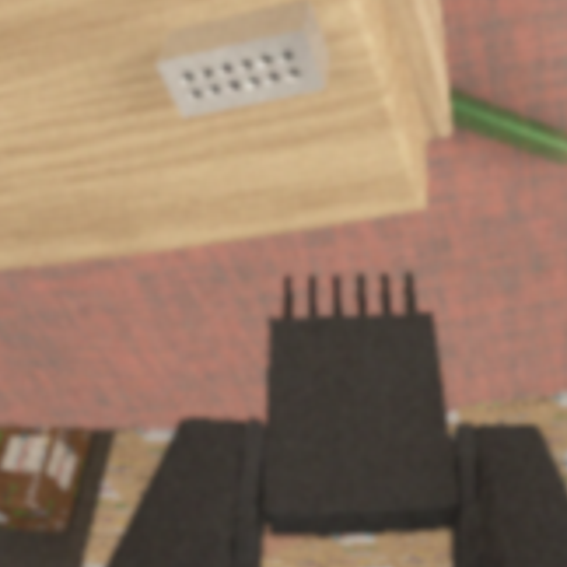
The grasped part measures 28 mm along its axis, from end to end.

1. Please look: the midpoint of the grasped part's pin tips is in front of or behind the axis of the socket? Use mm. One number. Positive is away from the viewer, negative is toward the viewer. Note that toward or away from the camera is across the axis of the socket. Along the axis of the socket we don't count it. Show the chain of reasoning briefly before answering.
Tip at [348, 284], socket at [239, 75]
Gap along the axis ≈ 21.9 mm
Pushed straight in, it lands at [356, 152]
Its miss has a component of 57.9 px away from the viewer
Scale that way ≈ 6.4 px/mm
Offset = 57.9 / 6.4 = 9.0 mm
=> +9.0
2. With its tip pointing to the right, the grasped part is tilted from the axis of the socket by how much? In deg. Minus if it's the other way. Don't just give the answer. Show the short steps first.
Tip at [348, 284]
20 mm back along its center line: [357, 448]
If it were straight, that would be at [338, 446]
The difference has a component of 19.2 px to the right
At about 11.02 px/mm, that's 19.2 / 11.02 = 1.7 mm
Its rear end leans asin(1.7 / 20) = 5° that way, so its tip points to the left
=> -5
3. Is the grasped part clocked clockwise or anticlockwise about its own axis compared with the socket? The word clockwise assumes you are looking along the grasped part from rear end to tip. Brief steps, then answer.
Across its tip, its midline runs from [288, 285] to [407, 282]
Matched to the socket, that would run from [291, 296] to [406, 271]
So it's rolled about 16° clockwise
=> clockwise
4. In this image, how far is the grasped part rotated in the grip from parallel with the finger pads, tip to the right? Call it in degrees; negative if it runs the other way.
-4
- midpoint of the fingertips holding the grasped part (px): [359, 441]
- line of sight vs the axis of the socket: 37°
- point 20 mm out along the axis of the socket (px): [210, 190]
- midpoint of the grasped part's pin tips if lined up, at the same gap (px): [207, 203]
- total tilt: 5°
